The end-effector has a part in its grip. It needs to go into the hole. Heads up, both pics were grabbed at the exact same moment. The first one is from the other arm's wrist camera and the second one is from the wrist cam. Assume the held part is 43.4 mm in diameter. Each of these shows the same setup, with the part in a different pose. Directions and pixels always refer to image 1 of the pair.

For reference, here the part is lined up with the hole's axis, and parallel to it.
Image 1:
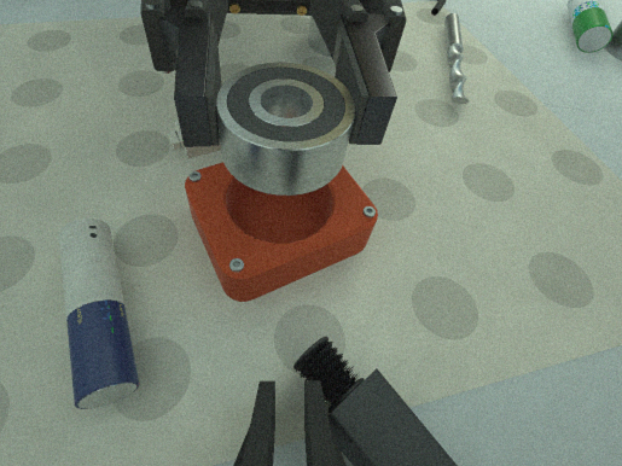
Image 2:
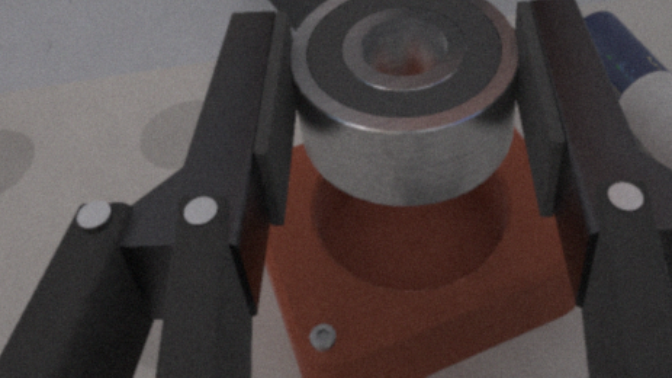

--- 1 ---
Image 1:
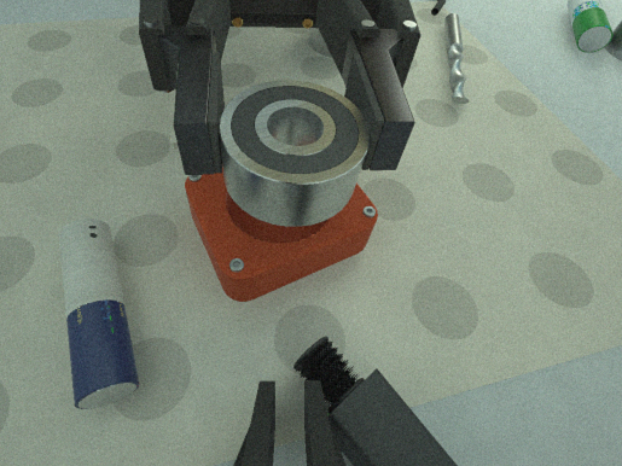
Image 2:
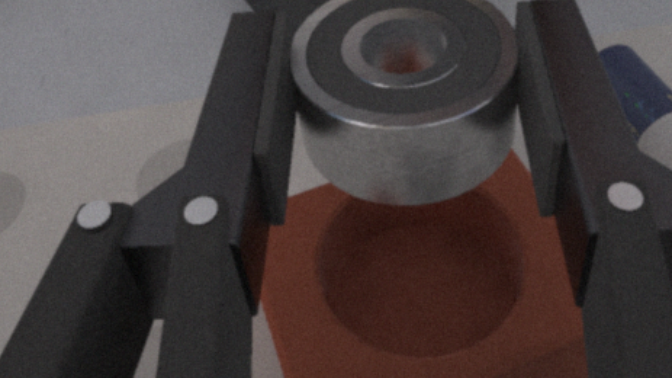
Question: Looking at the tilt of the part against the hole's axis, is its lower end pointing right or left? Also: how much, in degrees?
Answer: 1° left
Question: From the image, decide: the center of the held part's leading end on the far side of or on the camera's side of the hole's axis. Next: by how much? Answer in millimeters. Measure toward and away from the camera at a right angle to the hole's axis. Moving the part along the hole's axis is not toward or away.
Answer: 12.4 mm to the camera's side
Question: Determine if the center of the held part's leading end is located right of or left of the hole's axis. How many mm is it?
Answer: 2.9 mm right
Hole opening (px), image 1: (279, 195)
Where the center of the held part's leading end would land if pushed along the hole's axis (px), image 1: (285, 221)
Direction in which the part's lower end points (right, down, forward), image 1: [-0.08, 0.59, 0.81]

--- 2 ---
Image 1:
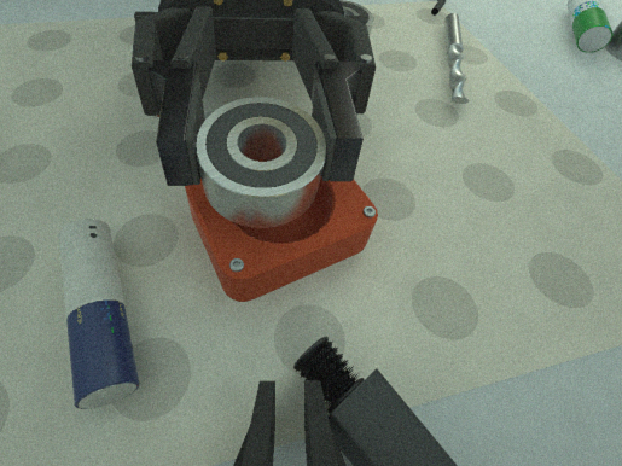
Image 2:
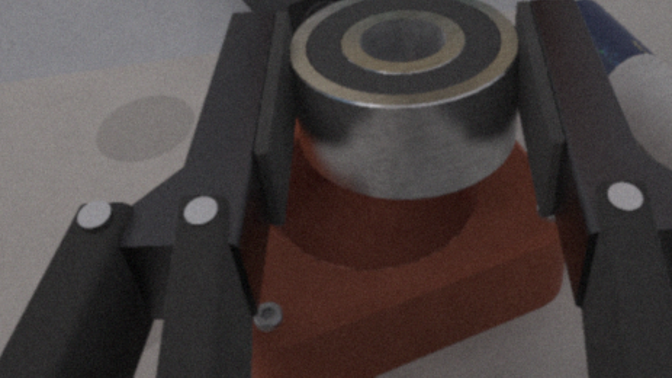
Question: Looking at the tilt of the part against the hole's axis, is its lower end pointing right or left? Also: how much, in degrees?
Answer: 1° left
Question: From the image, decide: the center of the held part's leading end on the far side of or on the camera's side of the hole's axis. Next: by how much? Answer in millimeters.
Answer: 2.2 mm to the camera's side
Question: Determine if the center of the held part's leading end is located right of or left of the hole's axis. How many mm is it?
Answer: 7.5 mm left
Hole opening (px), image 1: (279, 195)
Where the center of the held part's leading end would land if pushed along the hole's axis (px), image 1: (261, 199)
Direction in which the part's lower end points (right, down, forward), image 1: [-0.08, 0.52, 0.85]
